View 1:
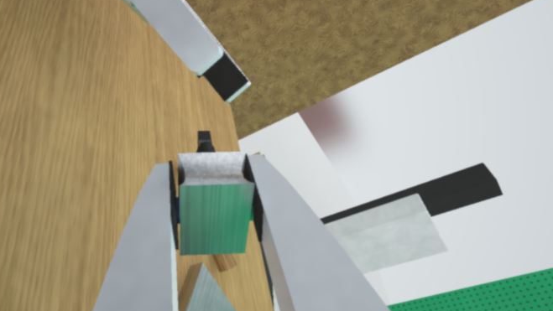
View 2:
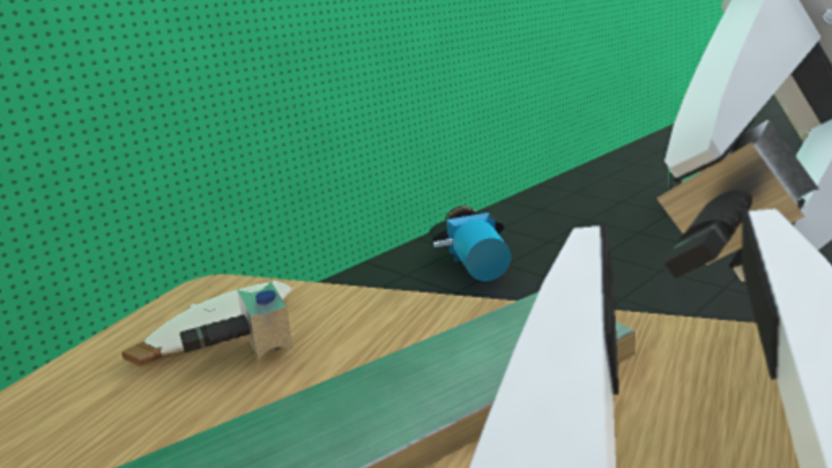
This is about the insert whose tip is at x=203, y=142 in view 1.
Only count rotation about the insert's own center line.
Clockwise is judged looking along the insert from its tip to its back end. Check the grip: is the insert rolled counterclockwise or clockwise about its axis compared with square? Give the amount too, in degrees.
counterclockwise, 5°
